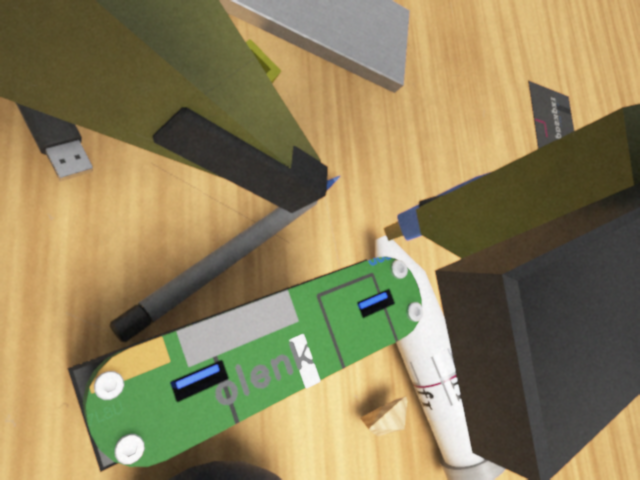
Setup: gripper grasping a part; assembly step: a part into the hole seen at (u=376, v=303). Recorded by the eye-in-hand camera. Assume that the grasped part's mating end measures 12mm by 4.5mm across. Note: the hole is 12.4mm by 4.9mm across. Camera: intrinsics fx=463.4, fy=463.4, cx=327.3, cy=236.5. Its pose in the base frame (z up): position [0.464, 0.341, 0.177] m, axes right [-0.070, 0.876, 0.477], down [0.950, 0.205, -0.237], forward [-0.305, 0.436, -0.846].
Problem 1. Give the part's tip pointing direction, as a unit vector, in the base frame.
[-0.11, 0.19, -0.98]

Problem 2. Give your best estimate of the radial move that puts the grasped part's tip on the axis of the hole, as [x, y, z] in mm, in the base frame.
[23.4, -7.3, 0.0]

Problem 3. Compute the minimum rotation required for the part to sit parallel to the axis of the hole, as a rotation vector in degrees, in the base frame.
[-11, -6, 0]

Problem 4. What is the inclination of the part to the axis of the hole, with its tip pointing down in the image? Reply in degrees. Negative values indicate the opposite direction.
-1.1

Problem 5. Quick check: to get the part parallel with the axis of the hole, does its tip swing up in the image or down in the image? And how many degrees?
Down, 1.1°

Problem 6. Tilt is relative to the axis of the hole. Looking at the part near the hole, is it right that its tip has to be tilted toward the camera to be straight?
Yes

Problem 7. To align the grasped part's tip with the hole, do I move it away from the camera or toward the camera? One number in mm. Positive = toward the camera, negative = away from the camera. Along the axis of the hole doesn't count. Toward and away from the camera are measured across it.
16.3

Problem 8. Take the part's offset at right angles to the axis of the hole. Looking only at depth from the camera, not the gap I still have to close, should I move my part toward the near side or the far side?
Toward the near side.
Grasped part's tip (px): (402, 229)
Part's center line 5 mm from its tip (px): (409, 225)
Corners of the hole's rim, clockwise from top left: (356, 302), (389, 288), (395, 304), (362, 318)
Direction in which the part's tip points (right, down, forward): [-0.29, 0.17, 0.94]
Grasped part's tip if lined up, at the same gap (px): (379, 302)
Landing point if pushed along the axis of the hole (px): (399, 230)
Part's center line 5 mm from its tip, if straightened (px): (412, 224)
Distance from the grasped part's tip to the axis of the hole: 24.5 mm
